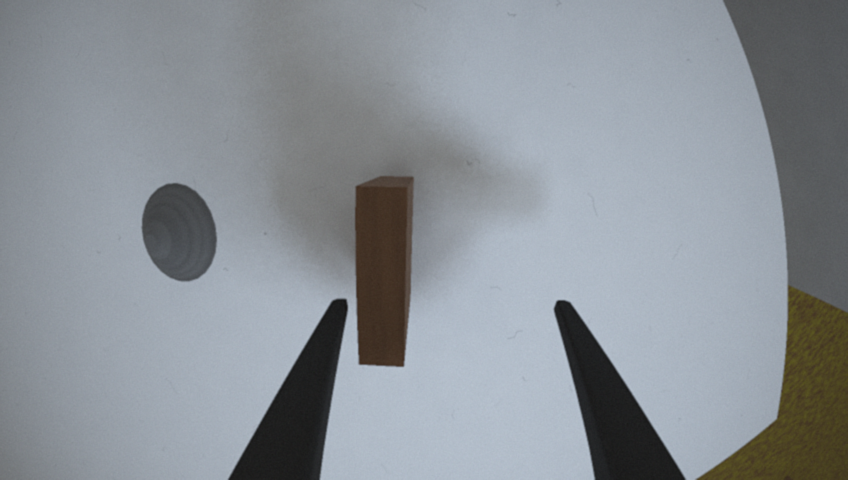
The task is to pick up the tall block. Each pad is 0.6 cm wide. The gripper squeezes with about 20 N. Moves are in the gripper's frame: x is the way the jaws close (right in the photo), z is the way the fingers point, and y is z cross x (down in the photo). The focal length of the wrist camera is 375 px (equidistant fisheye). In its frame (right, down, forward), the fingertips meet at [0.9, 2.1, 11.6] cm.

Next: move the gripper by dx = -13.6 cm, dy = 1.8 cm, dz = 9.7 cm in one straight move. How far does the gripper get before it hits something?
About 6.1 cm

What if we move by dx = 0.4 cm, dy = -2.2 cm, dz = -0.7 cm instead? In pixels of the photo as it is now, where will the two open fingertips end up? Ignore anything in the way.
[346, 267] and [592, 270]

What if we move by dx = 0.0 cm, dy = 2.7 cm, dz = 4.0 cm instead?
[369, 278] and [518, 279]

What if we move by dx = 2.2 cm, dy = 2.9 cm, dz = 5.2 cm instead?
[419, 266] and [556, 267]
